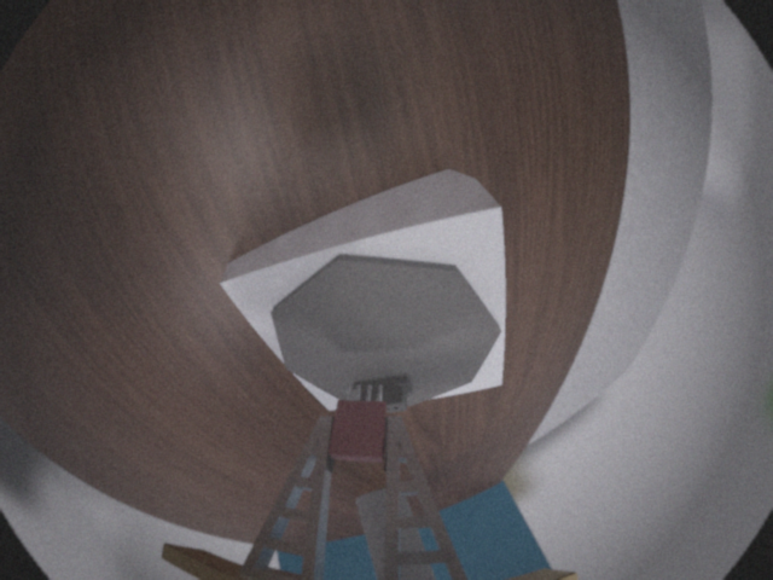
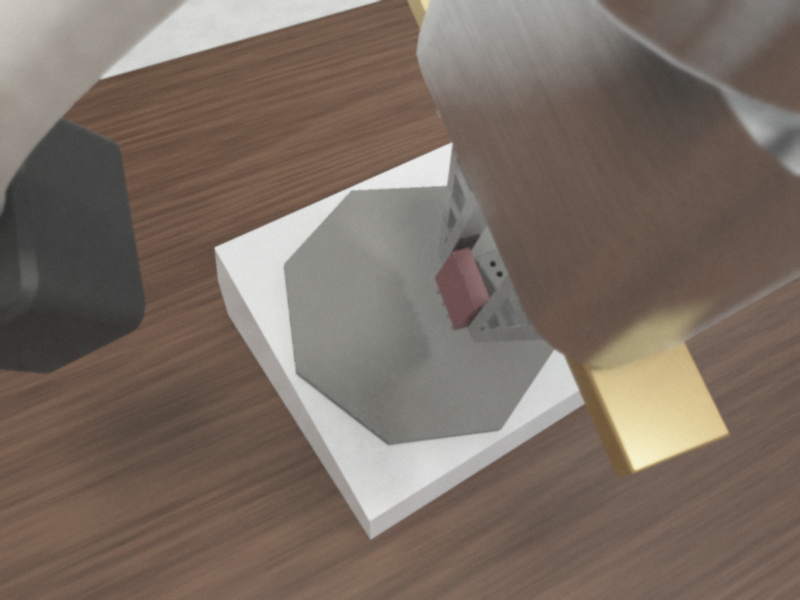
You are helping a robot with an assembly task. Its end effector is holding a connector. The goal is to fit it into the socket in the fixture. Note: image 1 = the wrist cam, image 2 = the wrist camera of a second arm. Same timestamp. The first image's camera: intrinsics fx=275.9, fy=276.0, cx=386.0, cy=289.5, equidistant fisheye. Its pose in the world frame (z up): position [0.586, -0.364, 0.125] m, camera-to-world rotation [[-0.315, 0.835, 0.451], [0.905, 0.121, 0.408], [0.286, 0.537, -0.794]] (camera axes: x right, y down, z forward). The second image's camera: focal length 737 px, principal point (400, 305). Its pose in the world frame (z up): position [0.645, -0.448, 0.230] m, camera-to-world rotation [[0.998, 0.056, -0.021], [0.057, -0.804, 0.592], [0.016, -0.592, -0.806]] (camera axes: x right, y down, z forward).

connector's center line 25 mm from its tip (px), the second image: (472, 277)
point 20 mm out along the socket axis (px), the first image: (381, 459)
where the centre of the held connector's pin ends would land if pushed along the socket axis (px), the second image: (445, 310)
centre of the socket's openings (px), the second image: (503, 279)
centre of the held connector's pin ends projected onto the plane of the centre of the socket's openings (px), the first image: (364, 384)
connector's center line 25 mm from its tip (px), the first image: (355, 458)

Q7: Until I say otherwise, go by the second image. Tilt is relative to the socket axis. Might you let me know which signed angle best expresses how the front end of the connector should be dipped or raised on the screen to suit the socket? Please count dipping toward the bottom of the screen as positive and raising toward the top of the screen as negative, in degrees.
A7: +2°

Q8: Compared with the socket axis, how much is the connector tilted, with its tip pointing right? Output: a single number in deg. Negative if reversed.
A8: -1
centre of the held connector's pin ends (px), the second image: (445, 310)

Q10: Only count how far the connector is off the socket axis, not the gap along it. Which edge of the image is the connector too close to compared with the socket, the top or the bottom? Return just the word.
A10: bottom

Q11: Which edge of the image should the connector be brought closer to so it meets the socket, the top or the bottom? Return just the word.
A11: top
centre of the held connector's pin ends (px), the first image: (364, 385)

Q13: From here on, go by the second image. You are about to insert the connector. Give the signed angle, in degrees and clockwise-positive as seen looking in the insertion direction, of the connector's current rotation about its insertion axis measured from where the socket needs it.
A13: +11°

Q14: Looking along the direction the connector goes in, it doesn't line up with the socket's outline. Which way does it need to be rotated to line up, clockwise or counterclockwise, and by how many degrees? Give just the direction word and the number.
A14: counterclockwise 11
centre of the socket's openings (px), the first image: (382, 409)

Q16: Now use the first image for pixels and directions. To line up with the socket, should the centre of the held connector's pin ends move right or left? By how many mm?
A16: right, 6.7 mm
